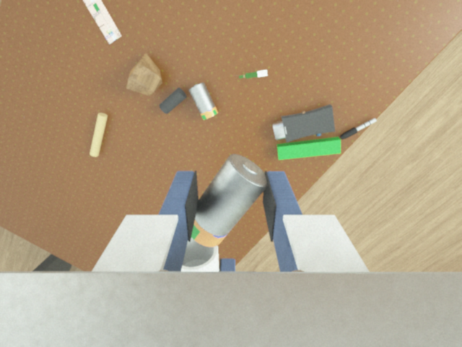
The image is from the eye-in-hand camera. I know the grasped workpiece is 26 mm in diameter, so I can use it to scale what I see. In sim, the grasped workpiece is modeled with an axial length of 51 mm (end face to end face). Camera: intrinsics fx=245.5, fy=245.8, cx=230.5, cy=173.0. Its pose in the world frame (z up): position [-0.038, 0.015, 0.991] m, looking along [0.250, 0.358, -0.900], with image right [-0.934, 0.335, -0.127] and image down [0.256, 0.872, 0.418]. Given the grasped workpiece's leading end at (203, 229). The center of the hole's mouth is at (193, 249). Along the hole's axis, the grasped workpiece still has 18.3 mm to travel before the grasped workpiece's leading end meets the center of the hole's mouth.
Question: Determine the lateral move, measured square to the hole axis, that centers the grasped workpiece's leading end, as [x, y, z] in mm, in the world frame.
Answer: [7.1, -2.5, 0.6]
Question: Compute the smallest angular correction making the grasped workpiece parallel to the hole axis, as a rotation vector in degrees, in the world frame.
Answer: [-4, 5, 32]
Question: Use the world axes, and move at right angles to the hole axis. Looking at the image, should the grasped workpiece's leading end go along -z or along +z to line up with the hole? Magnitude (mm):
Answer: +z, 0.6 mm
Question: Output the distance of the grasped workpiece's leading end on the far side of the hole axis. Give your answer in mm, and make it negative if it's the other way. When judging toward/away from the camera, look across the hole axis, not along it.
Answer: -1.8
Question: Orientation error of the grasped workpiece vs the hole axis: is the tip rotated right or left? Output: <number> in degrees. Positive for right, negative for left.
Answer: -33
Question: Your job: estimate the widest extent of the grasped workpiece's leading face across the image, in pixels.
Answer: 42 px
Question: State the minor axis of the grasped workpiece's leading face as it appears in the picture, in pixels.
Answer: 27 px
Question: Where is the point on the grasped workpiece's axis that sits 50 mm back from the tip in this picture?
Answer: (249, 169)
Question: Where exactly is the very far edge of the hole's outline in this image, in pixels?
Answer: (192, 235)
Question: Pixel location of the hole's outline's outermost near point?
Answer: (195, 266)
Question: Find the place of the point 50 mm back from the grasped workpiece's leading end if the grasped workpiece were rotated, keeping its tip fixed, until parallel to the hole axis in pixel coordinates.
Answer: (197, 156)
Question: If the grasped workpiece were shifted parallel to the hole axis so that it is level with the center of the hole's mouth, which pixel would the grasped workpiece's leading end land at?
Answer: (205, 250)
